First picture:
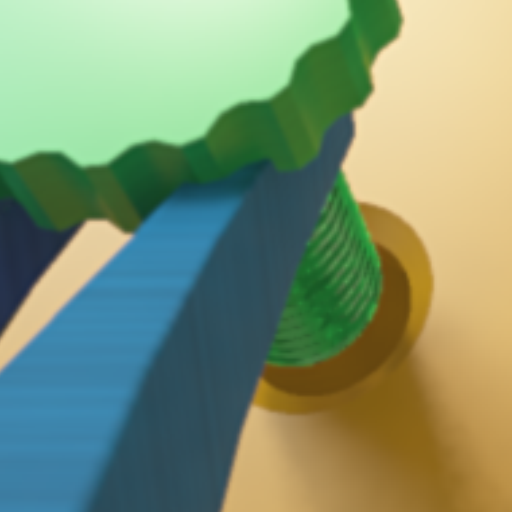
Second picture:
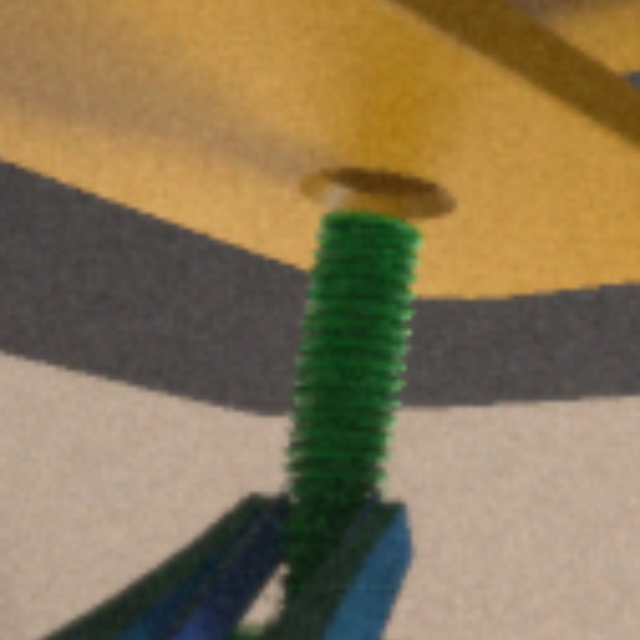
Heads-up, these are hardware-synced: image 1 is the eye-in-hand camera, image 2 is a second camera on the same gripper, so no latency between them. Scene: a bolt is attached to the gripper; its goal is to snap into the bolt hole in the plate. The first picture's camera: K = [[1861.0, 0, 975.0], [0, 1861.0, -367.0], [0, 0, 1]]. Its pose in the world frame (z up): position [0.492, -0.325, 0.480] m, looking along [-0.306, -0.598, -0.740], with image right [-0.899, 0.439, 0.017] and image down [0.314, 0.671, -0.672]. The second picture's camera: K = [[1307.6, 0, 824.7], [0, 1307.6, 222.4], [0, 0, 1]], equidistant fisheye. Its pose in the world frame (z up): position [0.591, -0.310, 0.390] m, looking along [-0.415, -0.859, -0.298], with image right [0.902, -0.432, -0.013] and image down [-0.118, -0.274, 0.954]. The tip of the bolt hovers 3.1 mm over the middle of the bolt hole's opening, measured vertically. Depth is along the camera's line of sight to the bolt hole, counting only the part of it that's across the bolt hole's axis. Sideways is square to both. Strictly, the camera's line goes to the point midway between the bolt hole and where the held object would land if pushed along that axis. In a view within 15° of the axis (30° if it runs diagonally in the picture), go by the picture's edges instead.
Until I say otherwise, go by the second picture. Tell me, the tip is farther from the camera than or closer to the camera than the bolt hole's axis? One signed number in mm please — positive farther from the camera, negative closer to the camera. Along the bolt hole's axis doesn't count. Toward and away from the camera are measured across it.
-0.8

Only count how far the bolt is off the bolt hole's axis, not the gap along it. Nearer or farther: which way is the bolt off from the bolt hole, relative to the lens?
Nearer

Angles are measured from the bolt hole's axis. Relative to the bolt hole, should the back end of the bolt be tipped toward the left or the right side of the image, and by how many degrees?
Toward the right side, 2.9 degrees

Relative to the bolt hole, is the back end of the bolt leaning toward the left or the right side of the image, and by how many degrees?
Toward the left side, 2.9 degrees

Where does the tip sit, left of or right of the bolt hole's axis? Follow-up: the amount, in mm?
0.3 mm left
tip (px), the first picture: [307, 296]
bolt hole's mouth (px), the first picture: [322, 303]
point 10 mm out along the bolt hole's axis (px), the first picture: [284, 240]
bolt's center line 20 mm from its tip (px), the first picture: [241, 159]
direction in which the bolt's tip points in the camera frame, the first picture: [-0.07, 0.67, 0.74]
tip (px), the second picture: [371, 226]
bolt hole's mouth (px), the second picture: [378, 196]
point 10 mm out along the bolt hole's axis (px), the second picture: [366, 302]
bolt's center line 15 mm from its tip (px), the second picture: [346, 390]
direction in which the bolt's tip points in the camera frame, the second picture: [0.07, -0.95, 0.30]
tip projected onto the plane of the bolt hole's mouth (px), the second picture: [375, 193]
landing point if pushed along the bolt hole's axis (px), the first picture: [319, 314]

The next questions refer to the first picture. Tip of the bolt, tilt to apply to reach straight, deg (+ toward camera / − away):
2.2°

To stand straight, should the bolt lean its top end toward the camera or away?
away

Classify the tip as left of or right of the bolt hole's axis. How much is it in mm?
0.5 mm left
